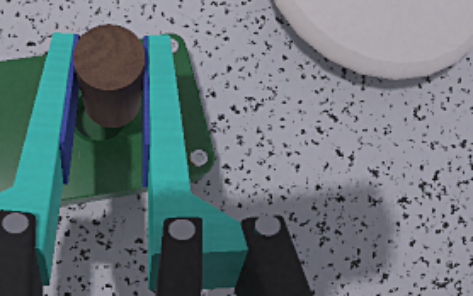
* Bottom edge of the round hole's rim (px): [99, 139]
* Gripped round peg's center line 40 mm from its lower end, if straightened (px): [108, 57]
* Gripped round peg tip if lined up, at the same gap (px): [97, 97]
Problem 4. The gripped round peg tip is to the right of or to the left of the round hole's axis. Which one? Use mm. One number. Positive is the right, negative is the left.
4.3
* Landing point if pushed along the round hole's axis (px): [113, 115]
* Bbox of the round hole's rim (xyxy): [72, 86, 128, 139]
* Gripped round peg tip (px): [112, 101]
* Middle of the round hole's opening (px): [99, 112]
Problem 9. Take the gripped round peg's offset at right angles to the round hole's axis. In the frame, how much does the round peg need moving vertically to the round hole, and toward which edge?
1.0 mm, toward the top edge
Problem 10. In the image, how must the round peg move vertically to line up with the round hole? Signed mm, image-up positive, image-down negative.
+1.0 mm
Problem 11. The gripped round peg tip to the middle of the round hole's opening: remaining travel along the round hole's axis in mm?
Hard to tell when looking along the axis: probably 8 to 29 mm. A look from the side would help.
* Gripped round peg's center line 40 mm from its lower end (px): [109, 57]
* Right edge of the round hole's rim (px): [128, 112]
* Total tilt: 0°
